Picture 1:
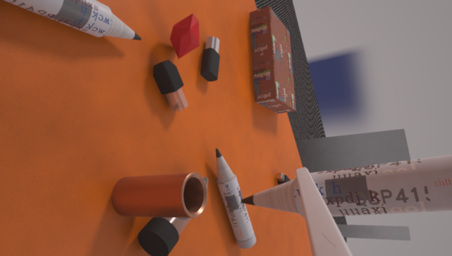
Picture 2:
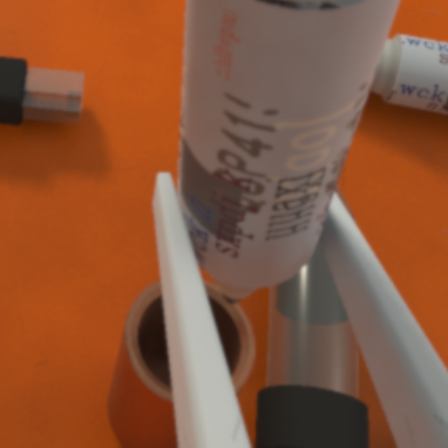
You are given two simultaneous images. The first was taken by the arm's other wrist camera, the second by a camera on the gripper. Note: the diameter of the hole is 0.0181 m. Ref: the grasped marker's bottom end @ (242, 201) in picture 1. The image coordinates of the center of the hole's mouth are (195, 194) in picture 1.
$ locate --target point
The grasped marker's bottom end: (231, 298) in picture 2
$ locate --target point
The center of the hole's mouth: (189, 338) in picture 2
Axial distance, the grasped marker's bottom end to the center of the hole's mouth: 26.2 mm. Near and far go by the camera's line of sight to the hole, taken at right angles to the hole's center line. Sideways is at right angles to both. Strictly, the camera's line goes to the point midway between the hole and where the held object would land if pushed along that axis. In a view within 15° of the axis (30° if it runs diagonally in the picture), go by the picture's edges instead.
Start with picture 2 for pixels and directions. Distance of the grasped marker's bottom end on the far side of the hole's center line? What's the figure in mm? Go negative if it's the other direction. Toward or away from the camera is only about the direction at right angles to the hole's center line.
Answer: 0

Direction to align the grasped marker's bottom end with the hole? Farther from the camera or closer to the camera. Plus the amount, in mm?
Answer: 0 mm

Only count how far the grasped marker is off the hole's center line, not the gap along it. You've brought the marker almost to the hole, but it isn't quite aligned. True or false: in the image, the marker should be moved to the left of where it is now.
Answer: True

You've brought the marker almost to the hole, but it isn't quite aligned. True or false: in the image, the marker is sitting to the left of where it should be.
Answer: False
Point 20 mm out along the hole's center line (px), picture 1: (229, 193)
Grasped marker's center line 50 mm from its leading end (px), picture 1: (354, 191)
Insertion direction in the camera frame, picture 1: [-0.87, 0.13, 0.48]
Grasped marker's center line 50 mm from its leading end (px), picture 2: (260, 146)
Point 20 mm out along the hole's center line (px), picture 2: (205, 299)
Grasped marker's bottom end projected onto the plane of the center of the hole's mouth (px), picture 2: (207, 350)
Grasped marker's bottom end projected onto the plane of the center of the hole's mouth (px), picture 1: (196, 201)

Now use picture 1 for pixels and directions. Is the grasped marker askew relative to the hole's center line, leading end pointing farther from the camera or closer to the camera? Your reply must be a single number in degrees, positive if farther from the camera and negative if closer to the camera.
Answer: 4

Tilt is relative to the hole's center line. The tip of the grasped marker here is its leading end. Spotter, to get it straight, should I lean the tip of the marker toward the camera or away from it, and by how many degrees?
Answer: Toward the camera, 4°
